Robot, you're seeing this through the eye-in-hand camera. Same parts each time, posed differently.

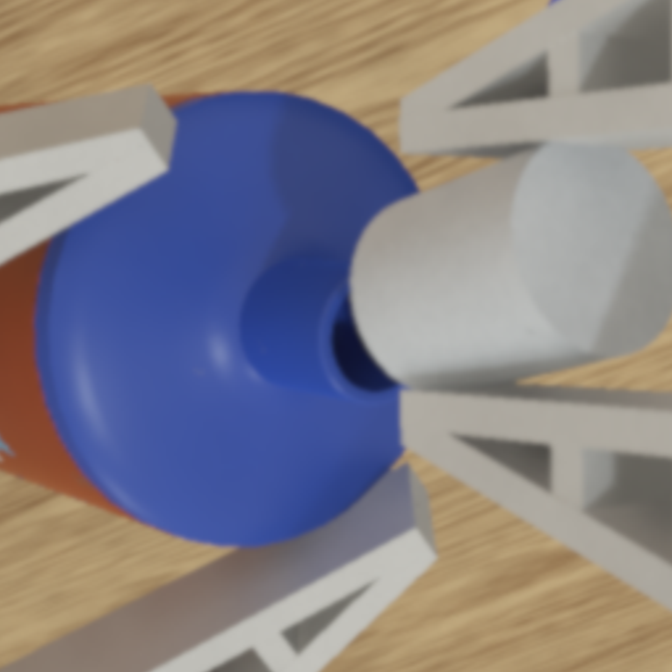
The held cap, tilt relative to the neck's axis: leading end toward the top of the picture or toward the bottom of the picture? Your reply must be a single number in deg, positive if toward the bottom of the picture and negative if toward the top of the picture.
14.5
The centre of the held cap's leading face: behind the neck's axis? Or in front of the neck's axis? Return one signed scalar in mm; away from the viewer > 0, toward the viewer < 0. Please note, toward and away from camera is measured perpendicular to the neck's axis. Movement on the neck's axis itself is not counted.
-2
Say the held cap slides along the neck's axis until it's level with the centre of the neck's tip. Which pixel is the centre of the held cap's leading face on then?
(369, 289)
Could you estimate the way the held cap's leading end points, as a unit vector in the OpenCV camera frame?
[-0.64, 0.22, 0.73]

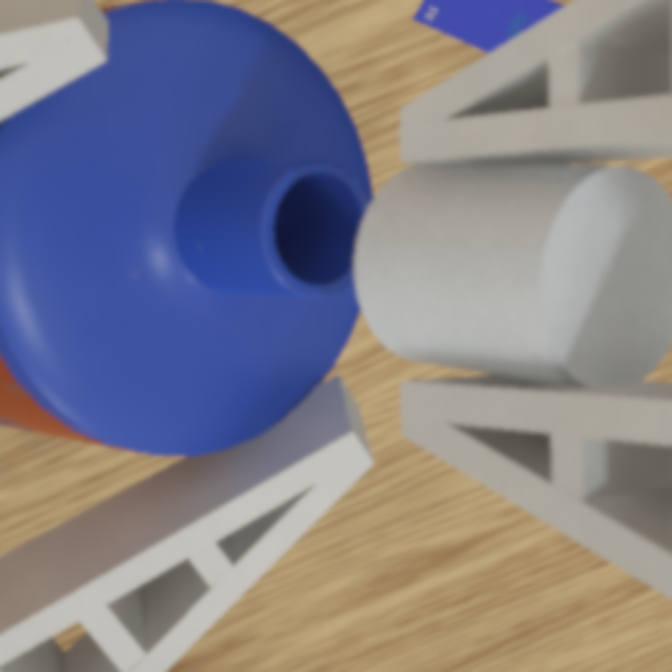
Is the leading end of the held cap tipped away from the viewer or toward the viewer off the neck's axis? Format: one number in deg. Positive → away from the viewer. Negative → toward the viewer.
-0.7
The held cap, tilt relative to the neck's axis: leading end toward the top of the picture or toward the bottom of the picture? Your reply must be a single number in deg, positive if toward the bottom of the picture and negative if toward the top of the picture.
-2.3
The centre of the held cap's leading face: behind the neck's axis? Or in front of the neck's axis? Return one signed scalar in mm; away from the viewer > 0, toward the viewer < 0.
1
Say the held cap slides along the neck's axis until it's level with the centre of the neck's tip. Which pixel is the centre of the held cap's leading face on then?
(328, 257)
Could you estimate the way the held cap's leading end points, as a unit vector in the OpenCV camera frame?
[-0.72, -0.05, 0.69]

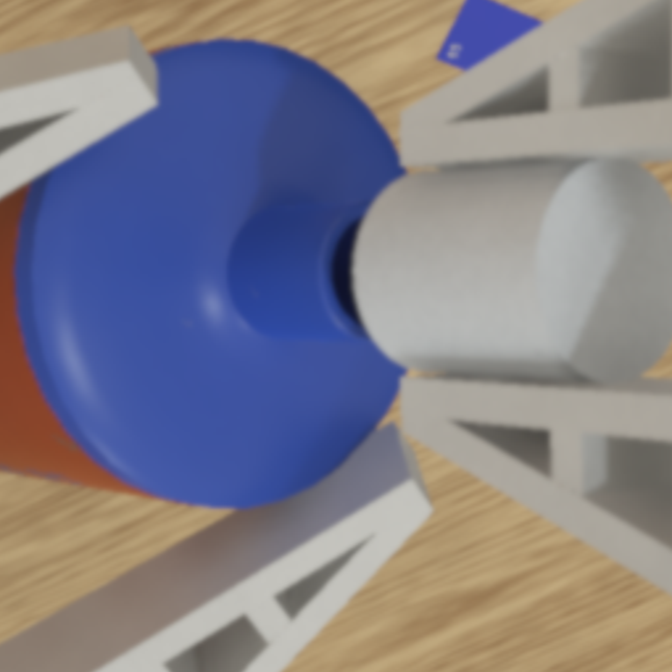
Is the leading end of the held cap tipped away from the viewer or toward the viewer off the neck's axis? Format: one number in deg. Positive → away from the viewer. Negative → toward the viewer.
0.0
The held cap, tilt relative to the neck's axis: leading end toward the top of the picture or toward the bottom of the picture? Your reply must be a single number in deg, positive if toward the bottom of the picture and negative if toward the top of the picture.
0.0
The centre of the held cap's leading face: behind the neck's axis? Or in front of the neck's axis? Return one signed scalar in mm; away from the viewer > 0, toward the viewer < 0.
0
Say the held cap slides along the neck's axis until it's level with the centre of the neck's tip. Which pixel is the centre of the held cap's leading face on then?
(377, 271)
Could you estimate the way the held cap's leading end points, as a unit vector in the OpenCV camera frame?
[-0.71, 0.03, 0.70]
